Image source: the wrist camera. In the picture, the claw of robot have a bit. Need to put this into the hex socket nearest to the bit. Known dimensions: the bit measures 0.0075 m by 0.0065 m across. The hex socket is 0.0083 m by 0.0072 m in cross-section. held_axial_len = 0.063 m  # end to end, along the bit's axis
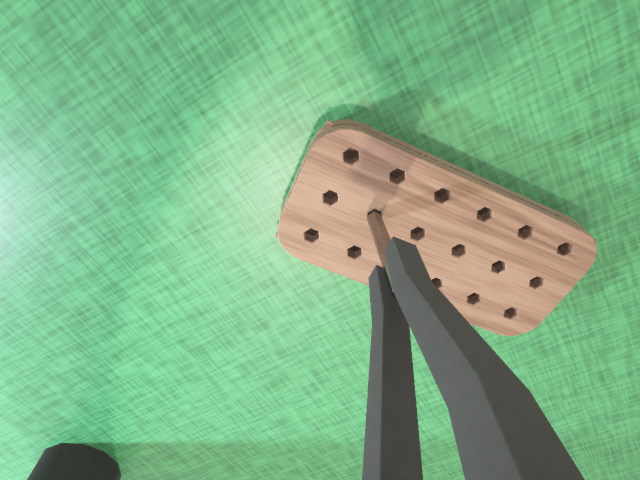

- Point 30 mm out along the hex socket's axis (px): (381, 247)
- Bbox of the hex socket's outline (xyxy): [367, 209, 382, 223]
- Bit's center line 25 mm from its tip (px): (383, 242)
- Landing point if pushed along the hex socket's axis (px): (373, 215)
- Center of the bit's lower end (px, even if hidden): (374, 218)
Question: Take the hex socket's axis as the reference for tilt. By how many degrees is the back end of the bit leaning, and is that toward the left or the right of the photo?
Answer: 4.3°, toward the right.
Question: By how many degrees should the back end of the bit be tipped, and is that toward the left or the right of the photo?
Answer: 4.3°, toward the left.
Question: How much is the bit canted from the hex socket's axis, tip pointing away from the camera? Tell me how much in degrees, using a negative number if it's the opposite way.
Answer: +0.3
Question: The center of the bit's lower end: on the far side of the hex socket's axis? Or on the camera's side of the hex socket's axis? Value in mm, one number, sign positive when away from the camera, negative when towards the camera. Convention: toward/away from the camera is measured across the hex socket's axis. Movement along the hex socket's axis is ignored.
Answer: -0.6
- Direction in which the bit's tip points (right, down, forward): [-0.06, -0.48, 0.87]
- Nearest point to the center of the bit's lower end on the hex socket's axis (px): (375, 218)
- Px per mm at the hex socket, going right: 2.0
